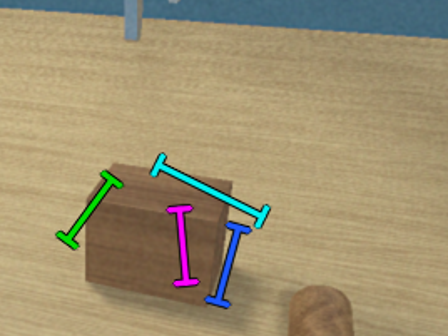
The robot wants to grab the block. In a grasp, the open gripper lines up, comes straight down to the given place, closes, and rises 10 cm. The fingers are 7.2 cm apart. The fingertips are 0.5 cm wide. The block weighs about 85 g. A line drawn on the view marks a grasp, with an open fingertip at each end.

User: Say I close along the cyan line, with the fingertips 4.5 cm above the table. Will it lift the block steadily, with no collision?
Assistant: No
